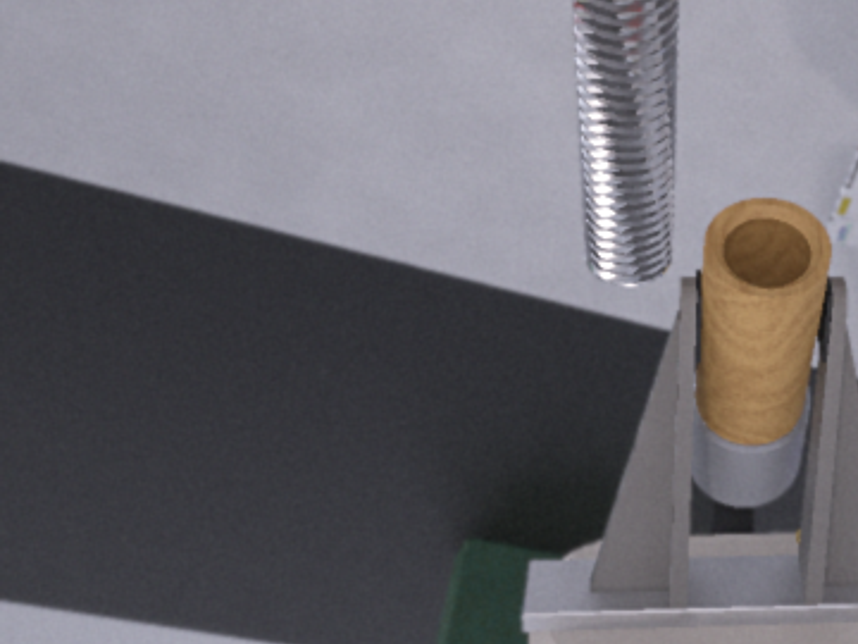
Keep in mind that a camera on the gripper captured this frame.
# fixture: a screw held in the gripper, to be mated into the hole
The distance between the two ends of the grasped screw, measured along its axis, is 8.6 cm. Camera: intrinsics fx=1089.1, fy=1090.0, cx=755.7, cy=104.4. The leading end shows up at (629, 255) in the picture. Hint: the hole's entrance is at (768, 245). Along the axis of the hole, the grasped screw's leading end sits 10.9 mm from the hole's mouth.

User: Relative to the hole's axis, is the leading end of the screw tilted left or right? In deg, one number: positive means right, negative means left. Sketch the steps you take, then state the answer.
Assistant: Leading end at (629, 255)
50 mm back along its center line: (625, 27)
If it were straight, that would be at (626, 40)
The difference has a component of 2.3 px left
At about 6.77 px/mm, that's 2.3 / 6.77 = 0.3 mm
Its tail end leans asin(0.3 / 50) = 0° that way
=> 0

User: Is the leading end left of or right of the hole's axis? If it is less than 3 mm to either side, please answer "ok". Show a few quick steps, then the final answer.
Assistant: Leading end at (629, 255), hole at (768, 245)
Gap along the axis ≈ 10.9 mm
Pushed straight in, it lands at (630, 293)
Its miss has a component of 135.0 px left
Scale that way ≈ 5.26 px/mm
Offset = 135.0 / 5.26 = 25.7 mm
=> left

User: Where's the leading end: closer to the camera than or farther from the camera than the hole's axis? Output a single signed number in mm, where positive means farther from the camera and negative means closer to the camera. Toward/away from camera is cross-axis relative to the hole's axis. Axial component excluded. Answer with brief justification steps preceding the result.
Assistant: Leading end at (629, 255), hole at (768, 245)
Gap along the axis ≈ 10.9 mm
Pushed straight in, it lands at (630, 293)
Its miss has a component of 54.5 px closer to the camera
Scale that way ≈ 4.18 px/mm
Offset = 54.5 / 4.18 = 13.0 mm
=> -13.0

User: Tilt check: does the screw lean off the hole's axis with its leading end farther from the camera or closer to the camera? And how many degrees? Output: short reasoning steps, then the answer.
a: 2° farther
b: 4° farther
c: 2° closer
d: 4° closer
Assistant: Leading end at (629, 255)
50 mm back along its center line: (625, 27)
If it were straight, that would be at (626, 40)
The difference has a component of 13.9 px farther from the camera
At about 4.33 px/mm, that's 13.9 / 4.33 = 3.2 mm
Its tail end leans asin(3.2 / 50) = 4° that way, so its leading end points closer to the camera
=> d
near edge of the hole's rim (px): (768, 281)
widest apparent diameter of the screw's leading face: 82 px
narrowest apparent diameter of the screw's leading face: 60 px
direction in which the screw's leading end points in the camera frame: [-0.06, 0.77, 0.63]
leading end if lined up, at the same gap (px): (772, 208)
